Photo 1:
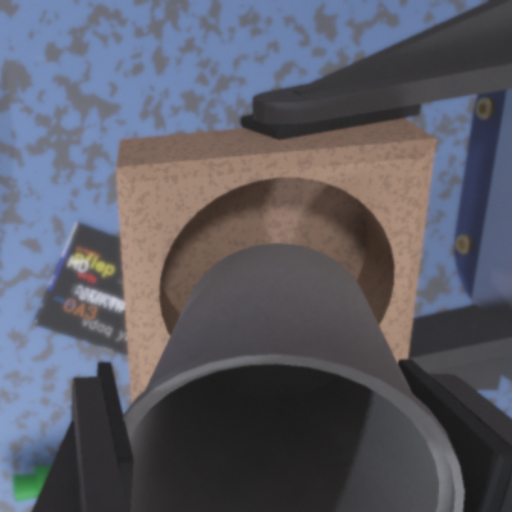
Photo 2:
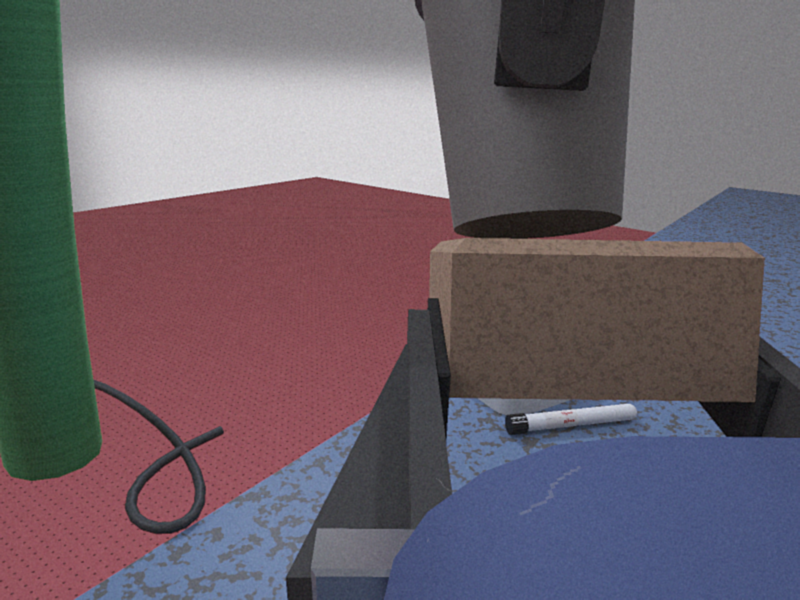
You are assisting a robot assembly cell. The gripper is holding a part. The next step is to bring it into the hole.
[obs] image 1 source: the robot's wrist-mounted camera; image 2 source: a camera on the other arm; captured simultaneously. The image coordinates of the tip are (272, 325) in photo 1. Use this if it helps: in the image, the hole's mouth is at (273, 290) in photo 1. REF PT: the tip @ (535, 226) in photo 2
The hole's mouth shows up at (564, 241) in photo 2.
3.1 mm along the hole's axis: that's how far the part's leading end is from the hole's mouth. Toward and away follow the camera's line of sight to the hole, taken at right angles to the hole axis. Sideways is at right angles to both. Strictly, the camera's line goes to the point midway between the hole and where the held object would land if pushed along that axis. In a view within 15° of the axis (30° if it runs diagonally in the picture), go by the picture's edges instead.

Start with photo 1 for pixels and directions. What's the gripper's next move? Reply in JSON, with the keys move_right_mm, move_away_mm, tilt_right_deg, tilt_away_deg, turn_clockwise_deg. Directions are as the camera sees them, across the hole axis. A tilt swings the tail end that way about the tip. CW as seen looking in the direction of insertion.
{"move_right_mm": 2.3, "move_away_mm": -5.6, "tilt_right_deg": 8, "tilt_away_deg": 0, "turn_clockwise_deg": 0}
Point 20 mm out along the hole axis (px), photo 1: (290, 335)
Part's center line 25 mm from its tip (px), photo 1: (271, 396)
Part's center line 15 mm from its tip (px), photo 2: (532, 154)
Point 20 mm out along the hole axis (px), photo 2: (568, 143)
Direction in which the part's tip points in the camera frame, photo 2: [0.03, 1.00, -0.05]
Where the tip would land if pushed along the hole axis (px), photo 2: (534, 241)
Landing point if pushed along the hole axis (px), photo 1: (270, 319)

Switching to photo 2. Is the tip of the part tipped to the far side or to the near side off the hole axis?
Near side

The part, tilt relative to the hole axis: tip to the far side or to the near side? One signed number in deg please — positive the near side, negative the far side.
+7
